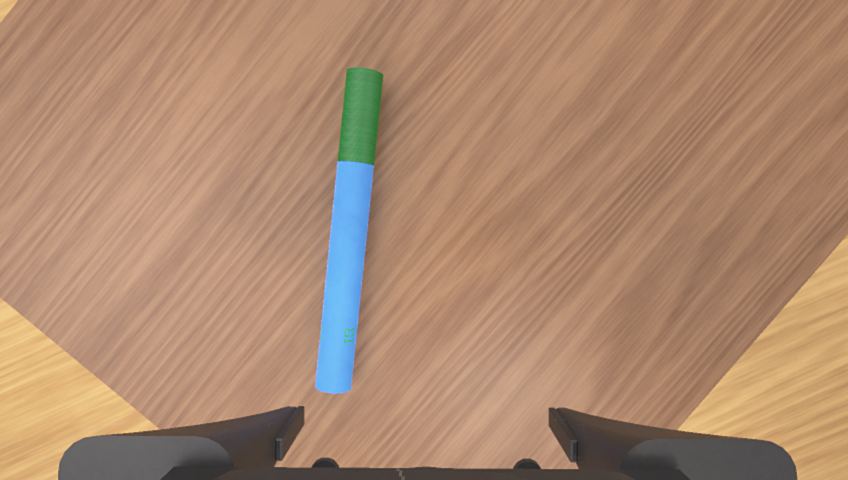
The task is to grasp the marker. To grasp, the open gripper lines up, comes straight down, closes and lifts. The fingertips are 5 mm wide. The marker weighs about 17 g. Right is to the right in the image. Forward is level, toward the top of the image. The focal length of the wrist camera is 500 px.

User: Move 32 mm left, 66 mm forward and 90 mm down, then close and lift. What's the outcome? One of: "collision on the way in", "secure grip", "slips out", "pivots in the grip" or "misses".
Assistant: secure grip

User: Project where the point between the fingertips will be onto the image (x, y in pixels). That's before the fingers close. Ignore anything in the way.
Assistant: [354, 190]

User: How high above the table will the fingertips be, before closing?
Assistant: 8 mm

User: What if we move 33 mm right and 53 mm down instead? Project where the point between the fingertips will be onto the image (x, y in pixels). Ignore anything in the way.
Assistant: [514, 361]

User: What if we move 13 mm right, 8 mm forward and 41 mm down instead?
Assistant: [462, 347]

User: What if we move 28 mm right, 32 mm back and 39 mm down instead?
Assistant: [507, 464]

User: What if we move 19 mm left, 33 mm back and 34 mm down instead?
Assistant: [369, 473]
